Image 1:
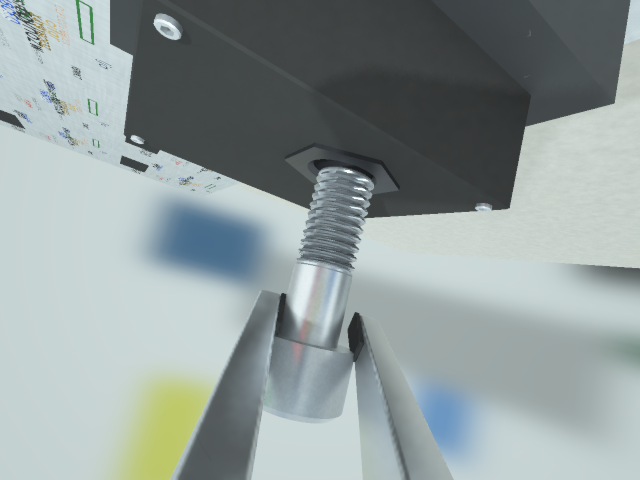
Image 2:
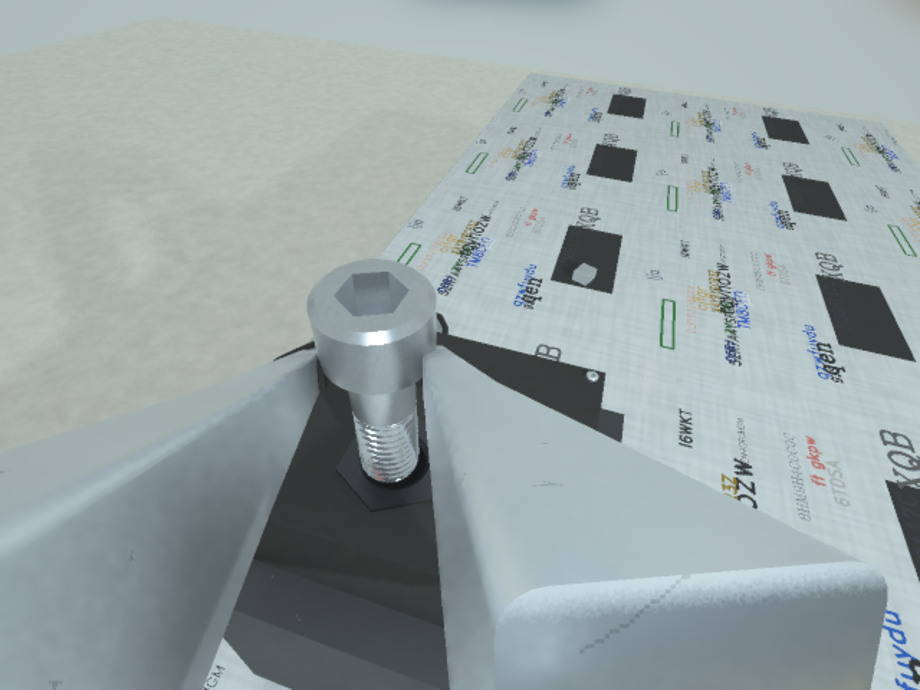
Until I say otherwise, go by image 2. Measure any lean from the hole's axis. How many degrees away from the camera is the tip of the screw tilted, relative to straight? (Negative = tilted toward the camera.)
3°
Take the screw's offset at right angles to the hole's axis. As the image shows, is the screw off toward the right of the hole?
No
